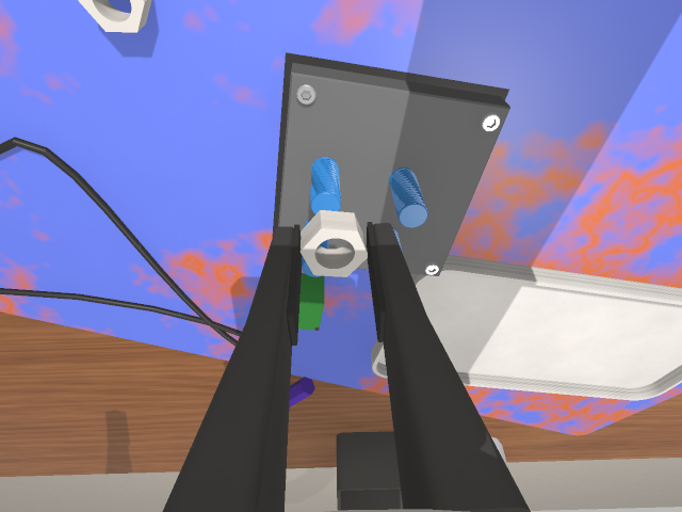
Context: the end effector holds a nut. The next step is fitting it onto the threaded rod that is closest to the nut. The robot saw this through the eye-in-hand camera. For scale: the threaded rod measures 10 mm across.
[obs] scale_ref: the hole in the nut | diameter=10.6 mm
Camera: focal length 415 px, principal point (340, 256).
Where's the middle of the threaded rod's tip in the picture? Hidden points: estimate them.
(325, 206)
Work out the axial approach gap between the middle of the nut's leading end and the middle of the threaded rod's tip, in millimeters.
18.8
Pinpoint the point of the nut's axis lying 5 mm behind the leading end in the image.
(333, 245)
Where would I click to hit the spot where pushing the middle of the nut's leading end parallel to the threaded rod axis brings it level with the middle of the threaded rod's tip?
(331, 198)
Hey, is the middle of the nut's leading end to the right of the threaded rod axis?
Yes
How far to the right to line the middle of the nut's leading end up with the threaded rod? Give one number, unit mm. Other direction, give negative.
-1.9
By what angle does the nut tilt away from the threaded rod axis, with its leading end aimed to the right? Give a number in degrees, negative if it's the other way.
-3
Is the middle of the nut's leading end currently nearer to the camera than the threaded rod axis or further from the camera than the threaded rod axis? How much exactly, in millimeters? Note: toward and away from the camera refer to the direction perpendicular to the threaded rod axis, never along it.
2.7 mm nearer
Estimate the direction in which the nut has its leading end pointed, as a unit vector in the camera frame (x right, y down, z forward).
[-0.09, -0.64, 0.76]
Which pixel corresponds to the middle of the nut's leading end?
(332, 234)
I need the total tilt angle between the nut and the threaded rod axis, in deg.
3
